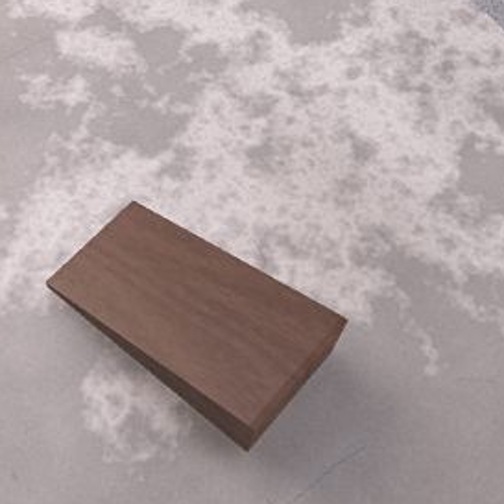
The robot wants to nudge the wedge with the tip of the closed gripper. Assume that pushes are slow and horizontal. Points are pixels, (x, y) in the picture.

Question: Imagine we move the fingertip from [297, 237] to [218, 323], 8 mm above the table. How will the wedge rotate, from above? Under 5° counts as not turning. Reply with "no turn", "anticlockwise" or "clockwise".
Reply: no turn
